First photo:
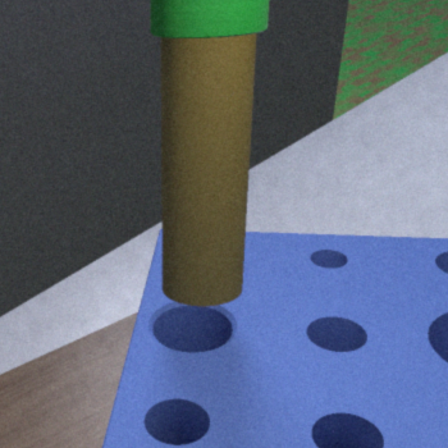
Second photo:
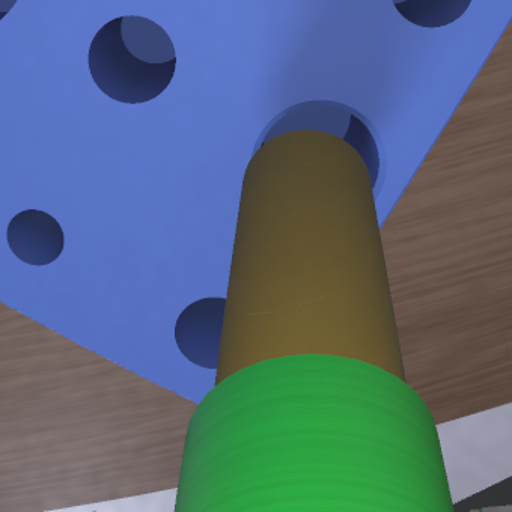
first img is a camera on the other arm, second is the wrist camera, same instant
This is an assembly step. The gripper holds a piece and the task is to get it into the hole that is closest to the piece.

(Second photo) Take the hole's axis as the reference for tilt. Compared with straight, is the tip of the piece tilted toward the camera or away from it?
The tip is tilted 6° toward the camera.

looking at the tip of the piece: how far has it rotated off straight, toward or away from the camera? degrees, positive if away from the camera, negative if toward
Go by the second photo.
-6°

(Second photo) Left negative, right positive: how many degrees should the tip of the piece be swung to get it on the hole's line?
-6°

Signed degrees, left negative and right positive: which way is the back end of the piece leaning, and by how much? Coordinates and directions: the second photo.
-6°

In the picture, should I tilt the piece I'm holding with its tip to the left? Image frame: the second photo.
Yes

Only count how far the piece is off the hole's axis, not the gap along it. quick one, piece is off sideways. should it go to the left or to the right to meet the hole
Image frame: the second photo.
to the right

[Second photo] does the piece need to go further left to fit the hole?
no

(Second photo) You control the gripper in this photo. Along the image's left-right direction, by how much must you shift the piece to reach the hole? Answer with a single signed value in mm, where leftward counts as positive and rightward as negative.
-4.6 mm
